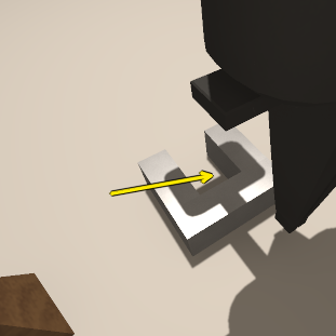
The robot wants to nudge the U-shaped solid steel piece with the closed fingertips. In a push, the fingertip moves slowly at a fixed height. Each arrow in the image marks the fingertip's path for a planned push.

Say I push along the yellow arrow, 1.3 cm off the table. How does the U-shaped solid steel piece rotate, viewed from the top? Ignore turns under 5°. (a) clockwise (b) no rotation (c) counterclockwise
a

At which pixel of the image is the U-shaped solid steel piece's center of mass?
[215, 186]

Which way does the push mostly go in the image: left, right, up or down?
right

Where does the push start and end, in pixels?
From [111, 193] to [210, 175]
